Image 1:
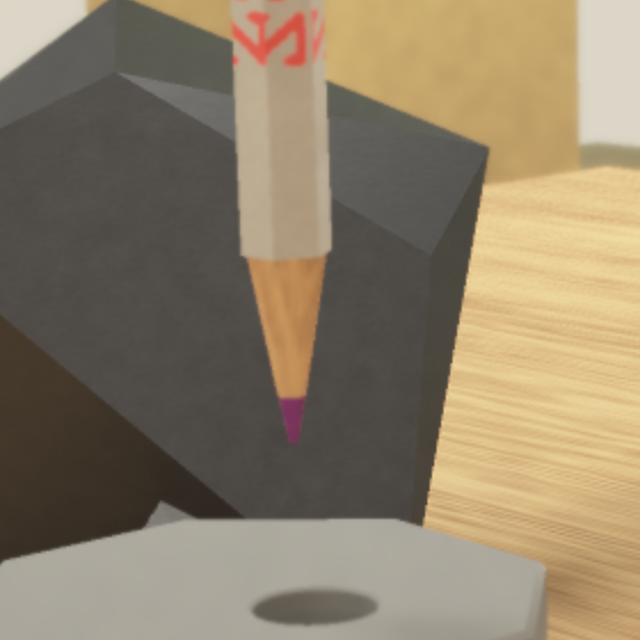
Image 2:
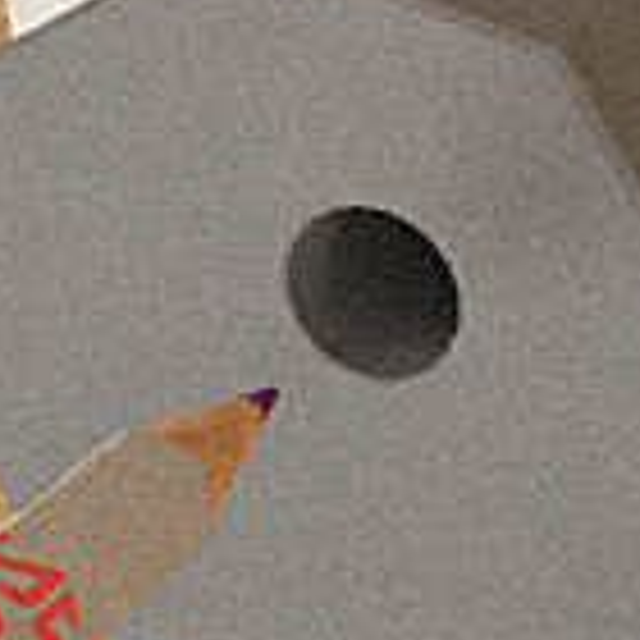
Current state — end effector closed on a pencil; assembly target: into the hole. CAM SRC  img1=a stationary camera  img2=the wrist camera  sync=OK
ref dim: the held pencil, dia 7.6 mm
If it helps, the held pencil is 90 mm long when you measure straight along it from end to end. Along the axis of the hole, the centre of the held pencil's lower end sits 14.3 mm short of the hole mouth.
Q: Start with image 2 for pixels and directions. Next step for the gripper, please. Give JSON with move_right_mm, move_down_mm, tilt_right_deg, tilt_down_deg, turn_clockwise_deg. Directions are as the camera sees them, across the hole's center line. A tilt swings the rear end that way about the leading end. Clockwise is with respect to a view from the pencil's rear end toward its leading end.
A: {"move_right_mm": 0.1, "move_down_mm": -1.2, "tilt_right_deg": 0, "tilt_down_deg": 0, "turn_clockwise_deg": 0}
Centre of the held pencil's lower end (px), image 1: (293, 441)
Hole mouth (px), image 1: (314, 605)
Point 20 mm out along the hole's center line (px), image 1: (306, 374)
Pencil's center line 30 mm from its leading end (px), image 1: (280, 80)
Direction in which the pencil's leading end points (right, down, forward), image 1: [0.03, 0.97, 0.24]
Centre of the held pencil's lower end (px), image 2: (272, 393)
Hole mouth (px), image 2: (370, 294)
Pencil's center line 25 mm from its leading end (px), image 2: (74, 558)
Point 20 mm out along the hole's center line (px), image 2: (234, 407)
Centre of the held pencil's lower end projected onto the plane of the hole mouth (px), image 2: (367, 313)
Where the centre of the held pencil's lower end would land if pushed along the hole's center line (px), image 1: (300, 606)
